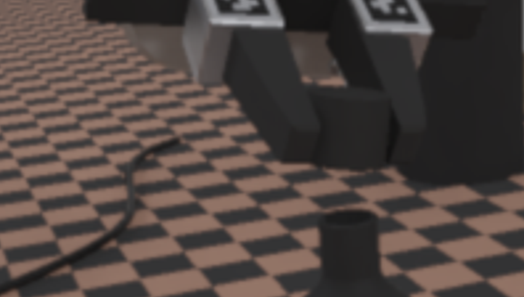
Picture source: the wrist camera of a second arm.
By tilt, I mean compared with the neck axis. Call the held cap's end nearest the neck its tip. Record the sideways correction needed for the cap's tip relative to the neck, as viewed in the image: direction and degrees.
Right, 9°

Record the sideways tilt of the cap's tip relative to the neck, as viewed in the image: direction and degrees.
Left, 9°

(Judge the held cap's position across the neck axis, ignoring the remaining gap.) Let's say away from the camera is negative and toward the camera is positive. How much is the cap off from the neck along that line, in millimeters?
-12.6 mm

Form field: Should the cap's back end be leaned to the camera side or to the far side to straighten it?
The back end should be leaned 3° to the camera side.

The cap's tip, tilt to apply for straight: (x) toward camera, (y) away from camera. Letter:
y

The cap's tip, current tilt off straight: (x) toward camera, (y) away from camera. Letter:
x
